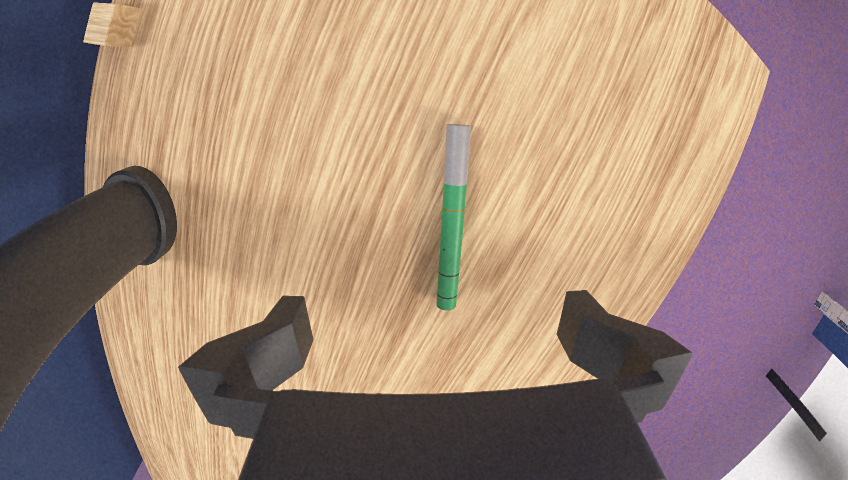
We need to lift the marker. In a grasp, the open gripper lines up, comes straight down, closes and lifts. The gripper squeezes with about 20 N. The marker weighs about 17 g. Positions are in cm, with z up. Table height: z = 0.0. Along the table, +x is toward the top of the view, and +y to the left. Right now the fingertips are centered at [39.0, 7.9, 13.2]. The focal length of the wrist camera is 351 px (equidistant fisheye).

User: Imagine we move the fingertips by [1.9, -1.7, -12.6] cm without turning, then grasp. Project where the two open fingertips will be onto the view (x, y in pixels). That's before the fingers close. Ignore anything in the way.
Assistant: [379, 189] and [523, 188]

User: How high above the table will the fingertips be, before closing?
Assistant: 0.6 cm

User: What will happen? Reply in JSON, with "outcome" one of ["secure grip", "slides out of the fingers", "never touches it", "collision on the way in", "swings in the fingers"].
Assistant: {"outcome": "secure grip"}

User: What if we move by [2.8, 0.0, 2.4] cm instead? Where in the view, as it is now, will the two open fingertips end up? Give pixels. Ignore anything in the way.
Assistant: [275, 291] and [601, 285]

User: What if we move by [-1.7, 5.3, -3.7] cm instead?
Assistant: [242, 299] and [430, 302]

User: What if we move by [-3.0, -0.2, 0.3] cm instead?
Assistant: [323, 376] and [553, 370]

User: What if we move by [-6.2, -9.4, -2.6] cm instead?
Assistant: [507, 377] and [654, 357]

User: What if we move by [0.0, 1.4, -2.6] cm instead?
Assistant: [295, 285] and [514, 283]

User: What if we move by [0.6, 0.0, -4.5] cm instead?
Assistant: [330, 256] and [532, 253]

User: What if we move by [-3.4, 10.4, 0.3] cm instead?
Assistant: [149, 358] and [319, 381]

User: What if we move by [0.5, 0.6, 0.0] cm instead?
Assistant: [292, 308] and [549, 304]
